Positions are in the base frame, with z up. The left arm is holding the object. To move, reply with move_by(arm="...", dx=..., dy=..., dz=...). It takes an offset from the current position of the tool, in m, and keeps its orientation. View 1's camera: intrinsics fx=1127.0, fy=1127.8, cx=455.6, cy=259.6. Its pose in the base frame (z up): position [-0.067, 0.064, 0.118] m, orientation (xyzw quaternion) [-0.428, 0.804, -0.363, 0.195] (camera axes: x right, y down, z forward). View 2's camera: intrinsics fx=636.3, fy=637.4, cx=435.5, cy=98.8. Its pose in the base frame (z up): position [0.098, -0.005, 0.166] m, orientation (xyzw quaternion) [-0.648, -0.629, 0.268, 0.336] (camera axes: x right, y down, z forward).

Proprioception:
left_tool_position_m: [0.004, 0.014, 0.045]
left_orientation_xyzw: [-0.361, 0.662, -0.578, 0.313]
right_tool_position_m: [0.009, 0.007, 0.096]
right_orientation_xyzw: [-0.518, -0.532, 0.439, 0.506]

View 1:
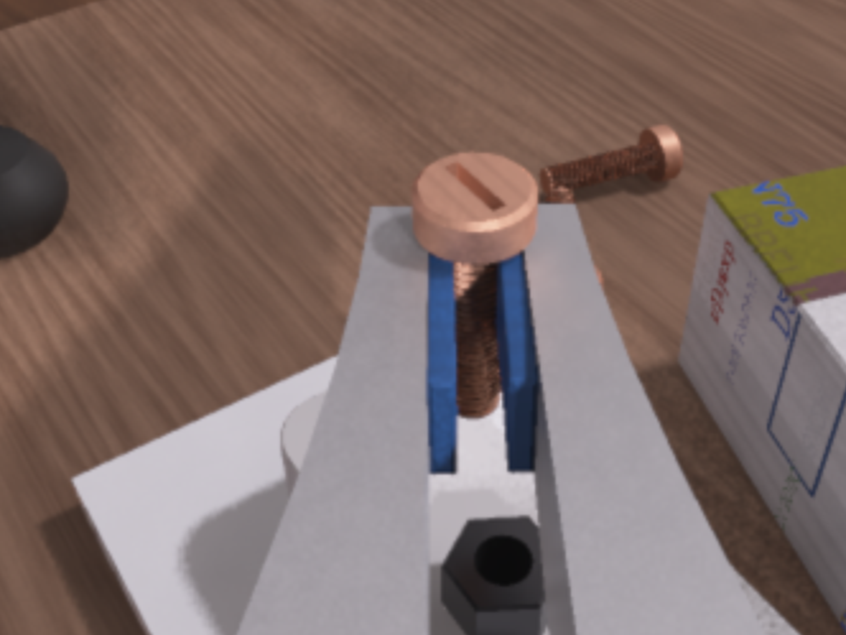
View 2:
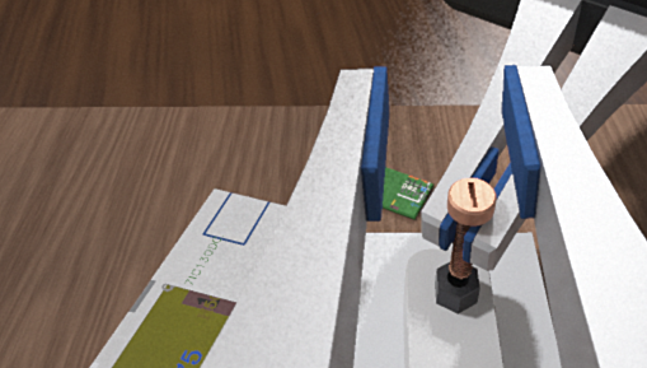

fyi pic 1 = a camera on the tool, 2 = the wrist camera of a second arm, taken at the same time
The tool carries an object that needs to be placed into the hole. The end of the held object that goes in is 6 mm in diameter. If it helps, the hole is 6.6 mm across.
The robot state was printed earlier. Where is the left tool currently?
[0.004, 0.014, 0.045]
